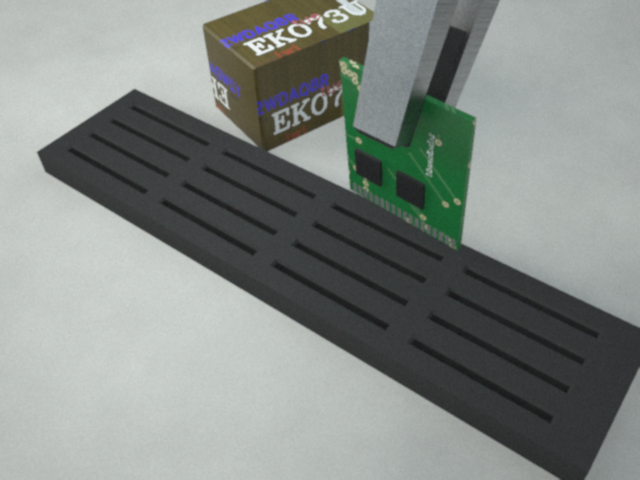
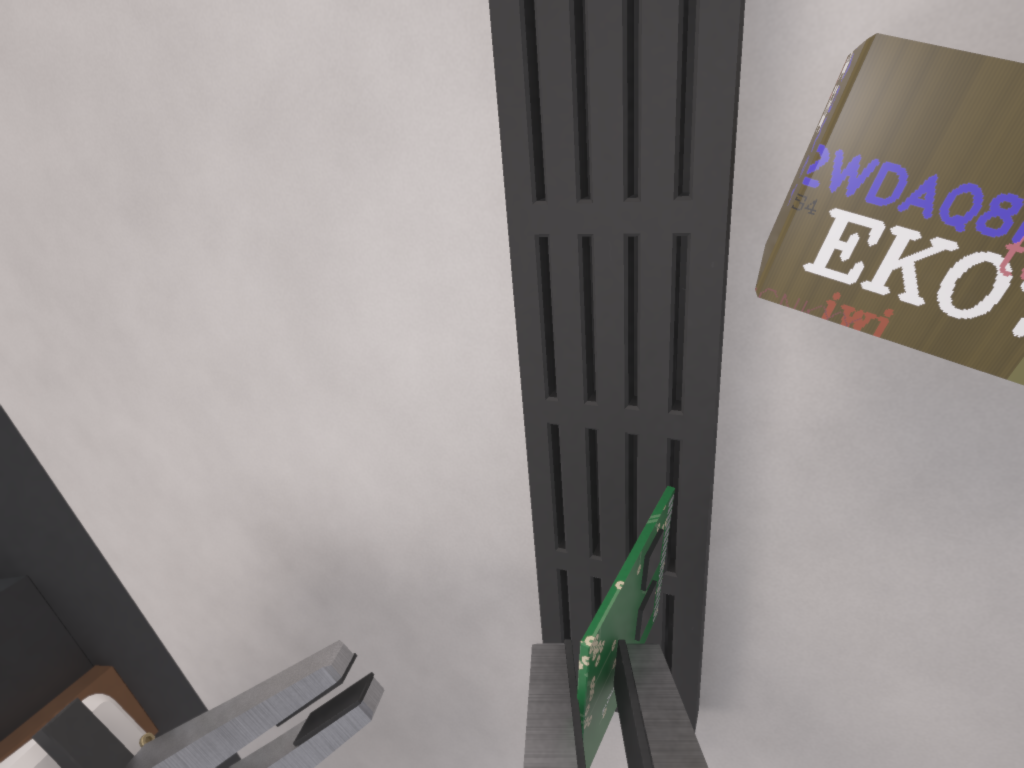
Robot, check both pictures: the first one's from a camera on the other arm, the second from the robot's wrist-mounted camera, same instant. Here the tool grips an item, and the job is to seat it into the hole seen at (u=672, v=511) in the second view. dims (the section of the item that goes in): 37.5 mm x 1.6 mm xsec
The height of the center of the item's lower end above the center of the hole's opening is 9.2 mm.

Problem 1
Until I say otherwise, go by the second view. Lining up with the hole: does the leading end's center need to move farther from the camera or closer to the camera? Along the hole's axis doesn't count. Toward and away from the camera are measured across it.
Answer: closer
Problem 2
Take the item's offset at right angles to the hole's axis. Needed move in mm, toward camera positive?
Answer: 5.5 mm
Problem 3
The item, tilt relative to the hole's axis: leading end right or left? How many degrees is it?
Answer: right, 6°
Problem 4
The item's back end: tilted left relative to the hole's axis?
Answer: yes
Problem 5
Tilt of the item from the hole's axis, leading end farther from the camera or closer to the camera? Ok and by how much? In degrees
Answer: closer, 1°
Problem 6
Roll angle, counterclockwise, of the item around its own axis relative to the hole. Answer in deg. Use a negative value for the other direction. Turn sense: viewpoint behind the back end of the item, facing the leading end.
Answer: -5
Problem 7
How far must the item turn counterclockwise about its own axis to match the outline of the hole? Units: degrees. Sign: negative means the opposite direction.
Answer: 5
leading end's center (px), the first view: [403, 217]
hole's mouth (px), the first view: [386, 230]
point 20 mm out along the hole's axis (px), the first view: [389, 180]
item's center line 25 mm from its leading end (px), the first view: [403, 154]
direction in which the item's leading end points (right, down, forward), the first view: [0.09, 0.61, 0.78]
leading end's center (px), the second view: [662, 553]
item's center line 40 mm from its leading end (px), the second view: [594, 692]
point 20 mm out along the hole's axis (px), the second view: [655, 566]
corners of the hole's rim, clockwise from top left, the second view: [670, 440], [679, 442], [674, 574], [666, 572]
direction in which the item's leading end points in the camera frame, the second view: [0.50, -0.39, 0.78]
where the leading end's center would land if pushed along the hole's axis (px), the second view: [669, 529]
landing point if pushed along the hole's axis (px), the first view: [401, 239]
